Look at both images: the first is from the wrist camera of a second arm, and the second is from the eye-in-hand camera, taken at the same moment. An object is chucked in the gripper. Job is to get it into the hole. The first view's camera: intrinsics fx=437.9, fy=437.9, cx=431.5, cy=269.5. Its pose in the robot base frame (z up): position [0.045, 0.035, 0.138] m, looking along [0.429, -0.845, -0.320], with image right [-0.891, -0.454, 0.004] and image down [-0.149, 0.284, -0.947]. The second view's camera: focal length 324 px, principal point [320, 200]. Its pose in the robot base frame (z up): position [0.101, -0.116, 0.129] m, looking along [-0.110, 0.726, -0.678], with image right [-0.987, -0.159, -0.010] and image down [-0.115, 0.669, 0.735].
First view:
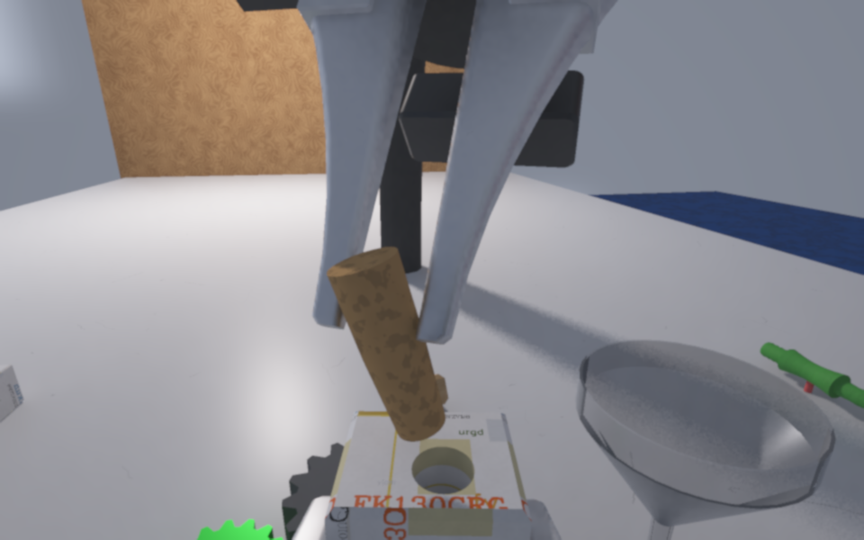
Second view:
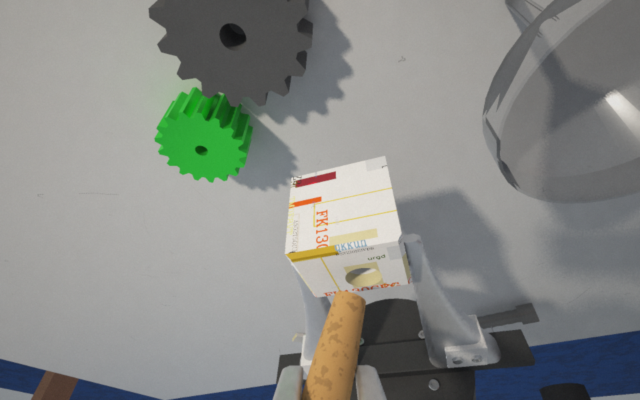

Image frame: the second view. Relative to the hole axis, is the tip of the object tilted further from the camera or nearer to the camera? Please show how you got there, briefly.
If it were straight, the object would be seen about 64° from end-on
It's seen about 68° from end-on
Its rear end leans 68 - 64 = 4° further from the camera, so its tip points nearer to the camera
So: nearer

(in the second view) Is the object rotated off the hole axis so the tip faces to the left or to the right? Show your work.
Tip at [350, 298]
20 mm back along its center line: [332, 368]
If it were straight, that would be at [355, 370]
The difference has a component of 22.3 px to the left
At about 3.78 px/mm, that's 22.3 / 3.78 = 5.9 mm
Its rear end leans asin(5.9 / 20) = 17° that way, so its tip points to the right
So: right

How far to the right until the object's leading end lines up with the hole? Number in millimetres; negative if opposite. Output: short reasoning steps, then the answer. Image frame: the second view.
Tip at [350, 298], hole at [363, 277]
Gap along the axis ≈ 8.0 mm
Pushed straight in, it lands at [348, 275]
Its miss has a component of 14.5 px to the left
Scale that way ≈ 3.12 px/mm
Offset = 14.5 / 3.12 = 4.6 mm
So: 4.6

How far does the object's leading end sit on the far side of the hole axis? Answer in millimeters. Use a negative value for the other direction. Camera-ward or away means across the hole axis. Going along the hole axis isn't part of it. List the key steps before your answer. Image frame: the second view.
The second view: tip at [350, 298], hole at [363, 277]
The first view: tip at [421, 423], hole at [443, 468]
Let g be the gap along the axis, d the offset away from the second view's camera, and s the offset to the right in the second view
s ≈ -4.6 mm
In the second view it looks 5.9 mm out along the axis: 0.87 g + 0.49 d + 0.01 s = 5.9
In the first view it looks 7.6 mm out along the axis: 0.73 g - 0.68 d - 0.1 s = 7.6
Solving: g = 7.9 mm, d = -2.0 mm
So: -2.0
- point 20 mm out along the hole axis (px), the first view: [445, 376]
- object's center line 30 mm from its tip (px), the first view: [369, 279]
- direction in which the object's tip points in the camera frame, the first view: [0.29, 0.91, 0.30]
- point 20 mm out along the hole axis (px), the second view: [369, 341]
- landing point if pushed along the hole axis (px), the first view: [421, 457]

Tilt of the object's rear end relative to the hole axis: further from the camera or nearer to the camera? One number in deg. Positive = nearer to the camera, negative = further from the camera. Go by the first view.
0
